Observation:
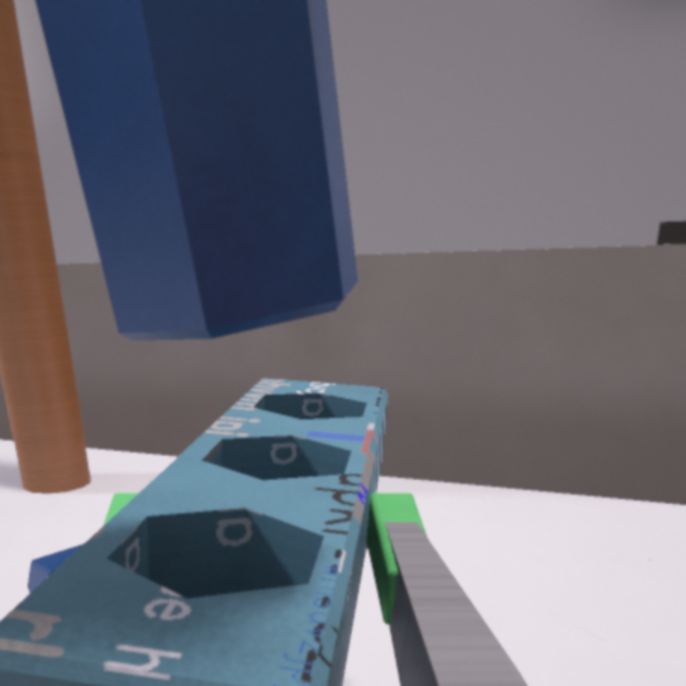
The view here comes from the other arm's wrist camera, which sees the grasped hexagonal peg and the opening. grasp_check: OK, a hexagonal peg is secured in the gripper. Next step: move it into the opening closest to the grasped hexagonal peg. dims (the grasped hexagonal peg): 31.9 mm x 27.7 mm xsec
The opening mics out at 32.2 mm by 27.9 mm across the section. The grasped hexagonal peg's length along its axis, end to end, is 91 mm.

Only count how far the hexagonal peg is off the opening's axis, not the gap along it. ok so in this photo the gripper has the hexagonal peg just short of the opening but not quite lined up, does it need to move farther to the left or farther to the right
farther to the left
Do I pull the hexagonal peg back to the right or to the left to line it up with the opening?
left
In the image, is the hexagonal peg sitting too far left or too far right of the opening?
Right
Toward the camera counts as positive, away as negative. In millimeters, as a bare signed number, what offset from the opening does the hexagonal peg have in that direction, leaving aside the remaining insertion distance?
-1
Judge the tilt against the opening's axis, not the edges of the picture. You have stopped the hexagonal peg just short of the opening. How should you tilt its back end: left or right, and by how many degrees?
Right, 12°
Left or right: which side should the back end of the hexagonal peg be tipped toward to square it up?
Right
